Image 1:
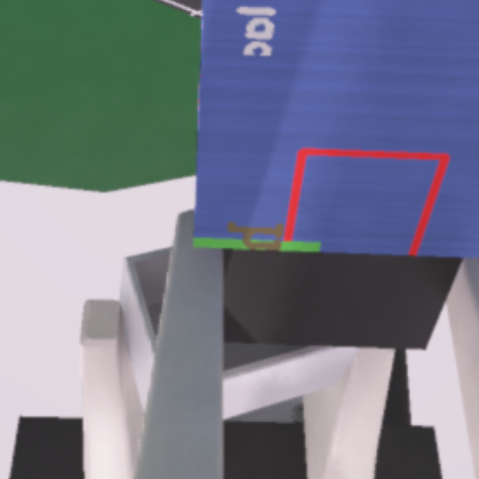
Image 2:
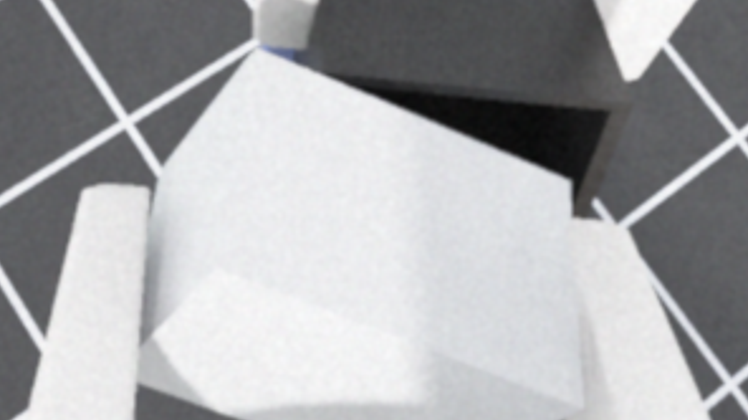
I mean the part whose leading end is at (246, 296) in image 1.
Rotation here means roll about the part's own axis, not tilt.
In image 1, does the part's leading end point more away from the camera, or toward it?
toward

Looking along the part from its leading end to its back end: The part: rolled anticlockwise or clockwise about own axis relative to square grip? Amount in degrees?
anticlockwise, 19°
